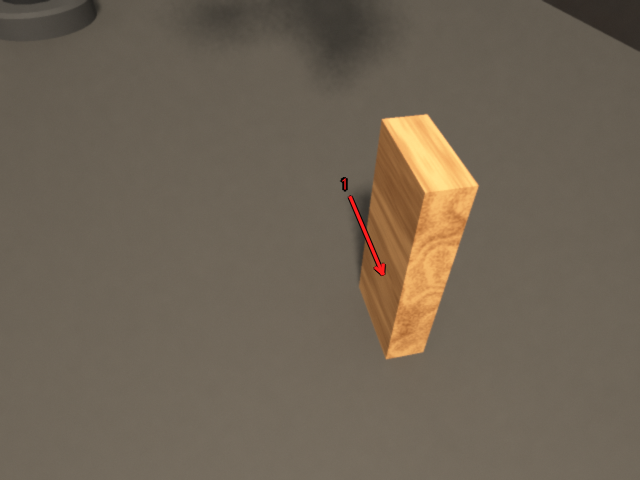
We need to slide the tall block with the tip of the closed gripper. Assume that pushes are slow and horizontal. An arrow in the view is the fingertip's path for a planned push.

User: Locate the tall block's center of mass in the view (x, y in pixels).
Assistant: [404, 248]
